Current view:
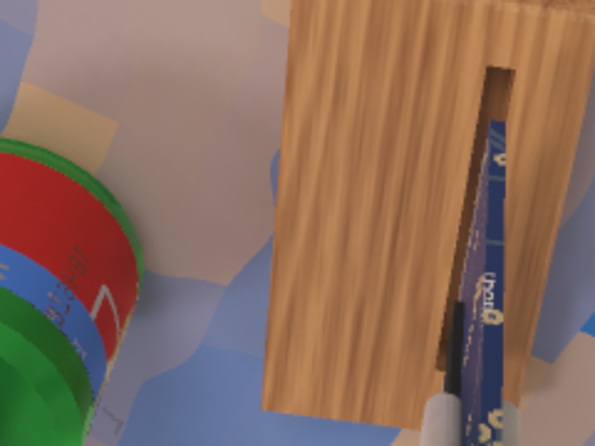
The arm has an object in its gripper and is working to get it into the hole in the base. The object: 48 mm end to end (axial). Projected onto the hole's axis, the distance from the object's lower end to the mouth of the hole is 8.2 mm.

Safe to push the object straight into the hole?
No. Shift the object 1 mm closer to the camera. Then guide it straight in.
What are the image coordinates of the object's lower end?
[468, 281]
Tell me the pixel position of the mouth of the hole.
[472, 231]
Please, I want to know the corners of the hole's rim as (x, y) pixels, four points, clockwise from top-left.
[486, 65], [516, 69], [459, 373], [434, 370]
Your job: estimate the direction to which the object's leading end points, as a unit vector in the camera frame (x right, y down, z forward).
[0.03, -0.59, 0.81]
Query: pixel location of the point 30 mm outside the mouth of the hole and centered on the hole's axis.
[462, 417]
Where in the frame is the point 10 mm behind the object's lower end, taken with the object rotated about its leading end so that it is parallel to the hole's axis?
[465, 341]
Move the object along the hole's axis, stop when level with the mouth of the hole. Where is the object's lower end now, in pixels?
[471, 236]
